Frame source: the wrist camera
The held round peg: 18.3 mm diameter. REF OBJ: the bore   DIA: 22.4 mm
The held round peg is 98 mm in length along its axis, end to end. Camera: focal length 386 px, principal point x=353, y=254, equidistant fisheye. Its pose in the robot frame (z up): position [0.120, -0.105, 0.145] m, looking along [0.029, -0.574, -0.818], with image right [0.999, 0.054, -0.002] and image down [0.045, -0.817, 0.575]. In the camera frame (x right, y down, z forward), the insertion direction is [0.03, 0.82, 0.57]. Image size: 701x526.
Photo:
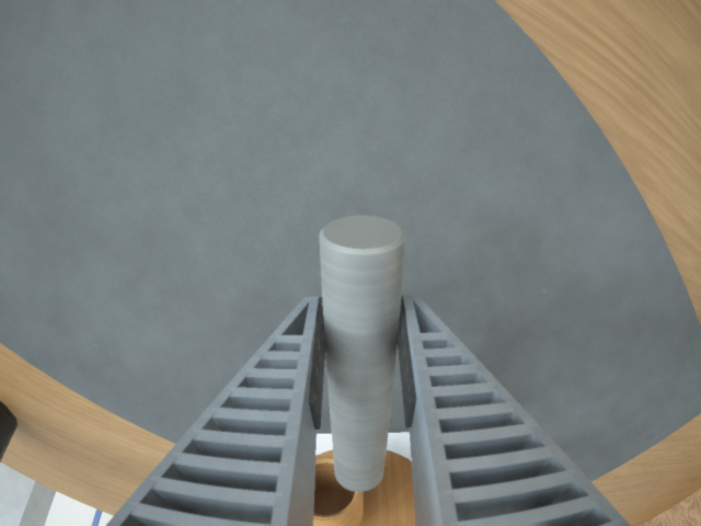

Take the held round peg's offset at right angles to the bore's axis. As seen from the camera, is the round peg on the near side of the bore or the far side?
far
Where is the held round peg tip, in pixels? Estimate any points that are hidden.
x=359, y=471
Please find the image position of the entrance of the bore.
x=325, y=487
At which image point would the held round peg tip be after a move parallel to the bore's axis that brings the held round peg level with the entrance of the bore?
x=359, y=475
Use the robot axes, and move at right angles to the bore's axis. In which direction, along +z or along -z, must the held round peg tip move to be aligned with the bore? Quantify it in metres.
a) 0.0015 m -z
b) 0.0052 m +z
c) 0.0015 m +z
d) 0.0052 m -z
b
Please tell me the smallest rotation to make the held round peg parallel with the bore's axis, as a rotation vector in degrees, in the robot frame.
[6, 1, 1]
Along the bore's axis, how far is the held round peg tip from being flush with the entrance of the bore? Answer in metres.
0.0032 m
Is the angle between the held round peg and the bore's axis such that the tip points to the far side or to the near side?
Near side
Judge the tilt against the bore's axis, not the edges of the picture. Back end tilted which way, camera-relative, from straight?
Away from the camera.
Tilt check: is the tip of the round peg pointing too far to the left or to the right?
left
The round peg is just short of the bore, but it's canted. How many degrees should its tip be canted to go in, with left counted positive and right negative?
-2°
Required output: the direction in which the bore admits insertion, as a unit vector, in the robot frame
[0.08, -1.00, 0.00]
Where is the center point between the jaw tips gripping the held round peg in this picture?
x=361, y=312
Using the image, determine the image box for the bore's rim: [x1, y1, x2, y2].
[295, 461, 355, 513]
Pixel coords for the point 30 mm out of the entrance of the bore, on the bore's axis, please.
x=317, y=454
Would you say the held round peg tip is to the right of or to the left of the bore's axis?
Right
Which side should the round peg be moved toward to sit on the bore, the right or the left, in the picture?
left
